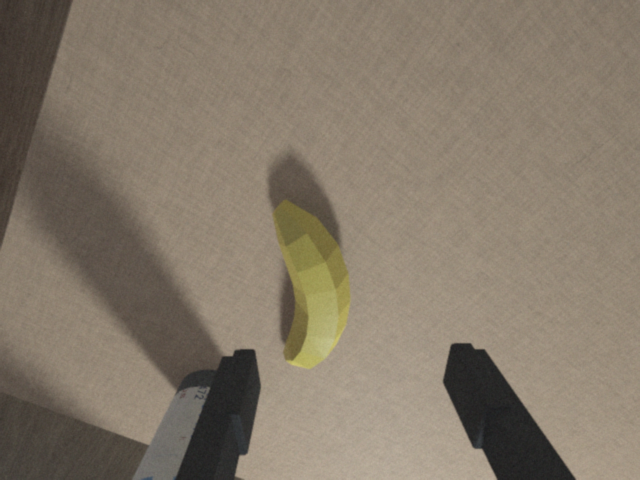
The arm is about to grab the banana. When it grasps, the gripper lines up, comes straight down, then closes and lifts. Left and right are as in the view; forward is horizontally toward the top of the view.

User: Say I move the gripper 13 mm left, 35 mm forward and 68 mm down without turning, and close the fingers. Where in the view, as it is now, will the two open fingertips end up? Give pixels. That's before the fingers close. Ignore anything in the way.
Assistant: (251, 213) and (378, 209)

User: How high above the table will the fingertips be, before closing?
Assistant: 17 mm

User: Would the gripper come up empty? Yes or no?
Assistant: Yes
